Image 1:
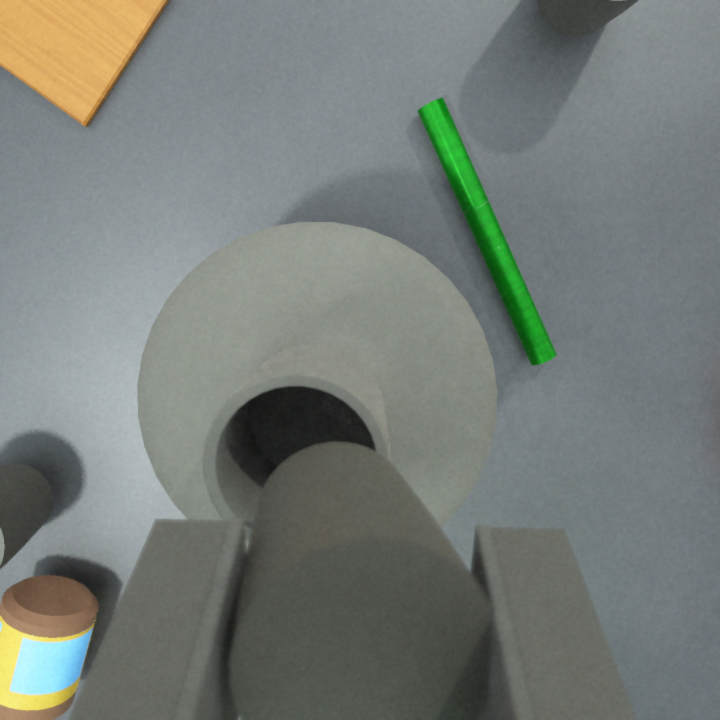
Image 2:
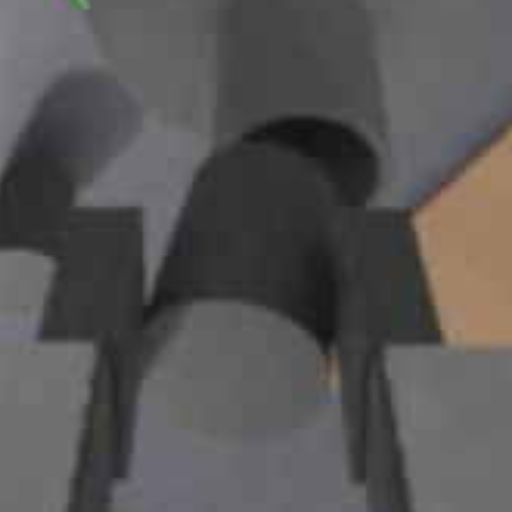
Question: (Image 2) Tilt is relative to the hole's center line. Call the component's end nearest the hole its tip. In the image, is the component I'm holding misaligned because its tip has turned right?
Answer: Yes
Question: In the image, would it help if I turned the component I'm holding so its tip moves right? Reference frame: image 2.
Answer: No
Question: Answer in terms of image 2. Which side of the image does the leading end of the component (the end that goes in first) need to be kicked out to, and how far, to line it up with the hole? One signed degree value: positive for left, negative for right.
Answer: 8°
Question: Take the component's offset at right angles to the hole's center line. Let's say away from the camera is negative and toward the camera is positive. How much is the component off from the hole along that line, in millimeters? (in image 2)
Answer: +4.1 mm
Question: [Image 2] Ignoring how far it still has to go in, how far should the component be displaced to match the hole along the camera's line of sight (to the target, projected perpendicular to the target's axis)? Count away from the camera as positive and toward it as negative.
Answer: +4.1 mm
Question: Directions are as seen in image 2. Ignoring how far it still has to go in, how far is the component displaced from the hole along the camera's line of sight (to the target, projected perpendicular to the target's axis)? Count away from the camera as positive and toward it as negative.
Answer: -4.1 mm
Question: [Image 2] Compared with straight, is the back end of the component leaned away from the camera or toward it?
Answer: Toward the camera
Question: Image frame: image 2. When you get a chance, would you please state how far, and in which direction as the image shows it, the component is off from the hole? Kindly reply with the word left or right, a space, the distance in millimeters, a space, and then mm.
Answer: left 5.5 mm
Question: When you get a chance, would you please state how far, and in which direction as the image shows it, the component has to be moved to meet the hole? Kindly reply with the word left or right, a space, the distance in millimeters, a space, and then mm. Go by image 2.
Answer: right 5.5 mm
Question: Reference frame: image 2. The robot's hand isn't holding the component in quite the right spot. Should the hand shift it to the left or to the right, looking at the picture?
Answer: It should shift it to the right.
